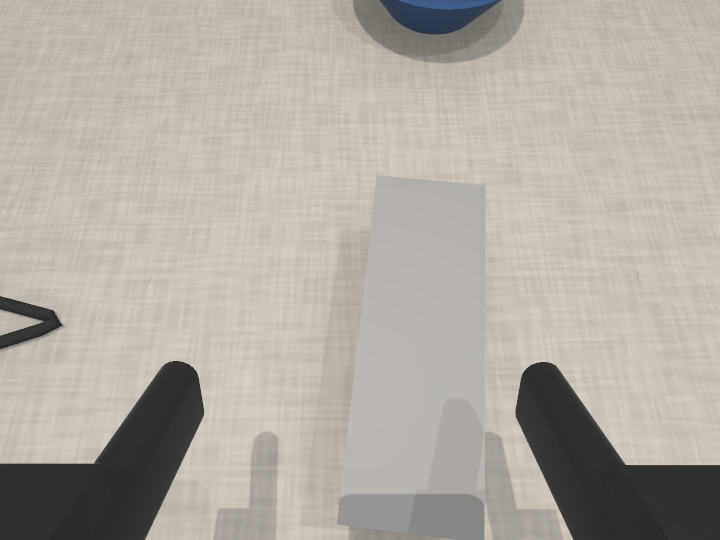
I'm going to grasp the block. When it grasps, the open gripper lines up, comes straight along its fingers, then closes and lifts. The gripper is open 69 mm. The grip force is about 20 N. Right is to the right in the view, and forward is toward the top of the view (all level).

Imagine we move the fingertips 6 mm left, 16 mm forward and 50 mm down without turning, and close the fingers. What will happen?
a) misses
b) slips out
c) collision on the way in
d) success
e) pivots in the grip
c

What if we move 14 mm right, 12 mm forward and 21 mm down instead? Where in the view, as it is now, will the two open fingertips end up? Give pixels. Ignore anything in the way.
(285, 355) and (536, 356)

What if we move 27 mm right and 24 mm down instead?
(331, 400) and (584, 401)

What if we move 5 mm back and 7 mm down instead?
(210, 416) and (508, 417)

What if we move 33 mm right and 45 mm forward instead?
(352, 211) and (617, 212)

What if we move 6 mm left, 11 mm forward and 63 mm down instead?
(247, 380) and (437, 380)

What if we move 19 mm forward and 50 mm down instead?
(259, 352) and (460, 353)

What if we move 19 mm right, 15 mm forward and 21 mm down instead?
(305, 343) and (552, 344)
